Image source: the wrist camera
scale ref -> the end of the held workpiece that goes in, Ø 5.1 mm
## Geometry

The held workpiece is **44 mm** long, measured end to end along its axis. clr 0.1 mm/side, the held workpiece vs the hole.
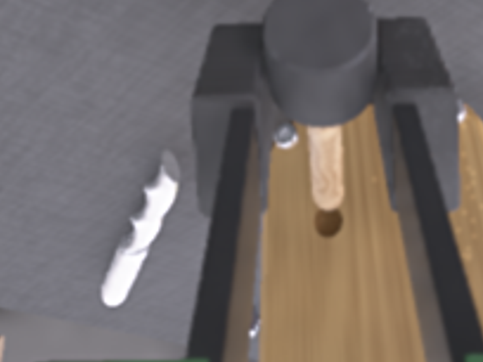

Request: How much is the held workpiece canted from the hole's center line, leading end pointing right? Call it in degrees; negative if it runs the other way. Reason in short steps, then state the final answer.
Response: Leading end at [327, 193]
30 mm back along its center line: [322, 84]
If it were straight, that would be at [273, 107]
The difference has a component of 47.8 px right
At about 6.7 px/mm, that's 47.8 / 6.7 = 7.1 mm
Its rear end leans asin(7.1 / 30) = 14° that way, so its leading end points left
Answer: -14
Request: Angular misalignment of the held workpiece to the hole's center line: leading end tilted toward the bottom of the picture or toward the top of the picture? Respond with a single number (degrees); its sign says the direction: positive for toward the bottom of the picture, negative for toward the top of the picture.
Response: 5
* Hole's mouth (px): [328, 220]
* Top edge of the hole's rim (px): [327, 204]
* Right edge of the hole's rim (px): [343, 219]
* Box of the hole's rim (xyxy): [314, 204, 343, 238]
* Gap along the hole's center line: 9.5 mm
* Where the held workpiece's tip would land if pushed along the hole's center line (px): [341, 215]
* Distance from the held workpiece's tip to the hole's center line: 2.6 mm
